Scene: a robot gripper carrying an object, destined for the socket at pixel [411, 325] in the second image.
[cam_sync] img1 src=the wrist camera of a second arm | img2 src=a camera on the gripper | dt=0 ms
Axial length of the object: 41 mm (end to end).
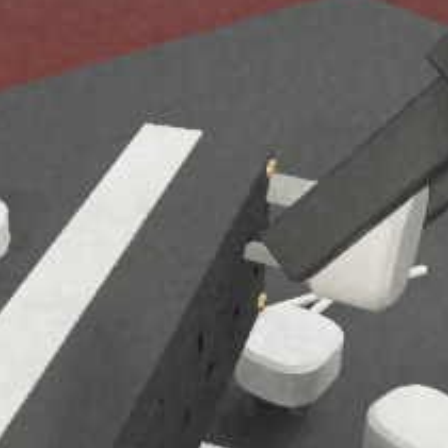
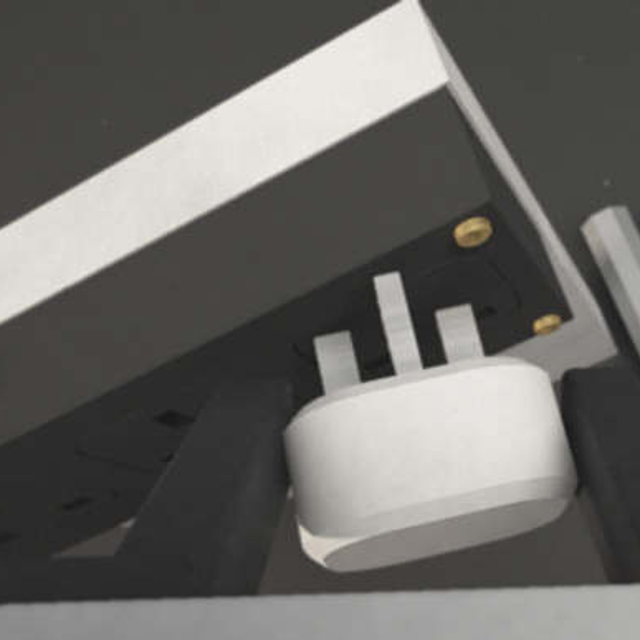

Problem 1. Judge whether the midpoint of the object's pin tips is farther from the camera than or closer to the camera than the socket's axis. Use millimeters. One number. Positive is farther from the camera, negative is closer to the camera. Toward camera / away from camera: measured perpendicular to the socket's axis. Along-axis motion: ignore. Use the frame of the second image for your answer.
-19.4
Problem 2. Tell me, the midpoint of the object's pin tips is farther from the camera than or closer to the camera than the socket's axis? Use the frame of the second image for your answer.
Closer
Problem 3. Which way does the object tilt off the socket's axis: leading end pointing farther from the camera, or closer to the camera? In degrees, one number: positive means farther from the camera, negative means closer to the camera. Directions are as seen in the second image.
-2
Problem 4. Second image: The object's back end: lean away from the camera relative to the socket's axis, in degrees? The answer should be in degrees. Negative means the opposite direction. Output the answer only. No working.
2
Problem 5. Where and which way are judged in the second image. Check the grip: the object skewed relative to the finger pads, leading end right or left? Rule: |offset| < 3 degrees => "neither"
Left
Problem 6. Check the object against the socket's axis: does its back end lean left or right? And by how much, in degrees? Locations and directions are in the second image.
Left, 5 degrees
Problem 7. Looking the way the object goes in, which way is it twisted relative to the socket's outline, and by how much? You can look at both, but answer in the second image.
Clockwise, 20°
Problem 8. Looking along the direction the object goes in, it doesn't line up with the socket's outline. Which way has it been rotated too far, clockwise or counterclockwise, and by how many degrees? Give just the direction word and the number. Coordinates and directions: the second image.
clockwise 20
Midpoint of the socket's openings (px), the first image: [247, 268]
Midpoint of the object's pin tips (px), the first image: [264, 211]
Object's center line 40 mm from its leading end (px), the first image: [405, 243]
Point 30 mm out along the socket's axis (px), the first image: [349, 287]
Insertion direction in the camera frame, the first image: [-0.90, -0.18, 0.40]
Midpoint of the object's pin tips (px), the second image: [389, 301]
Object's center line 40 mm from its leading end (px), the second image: [444, 529]
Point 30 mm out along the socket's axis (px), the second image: [462, 469]
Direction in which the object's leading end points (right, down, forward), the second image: [-0.23, -0.92, 0.31]
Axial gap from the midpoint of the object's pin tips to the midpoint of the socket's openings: 3.4 mm
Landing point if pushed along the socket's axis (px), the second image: [383, 285]
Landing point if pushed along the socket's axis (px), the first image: [253, 209]
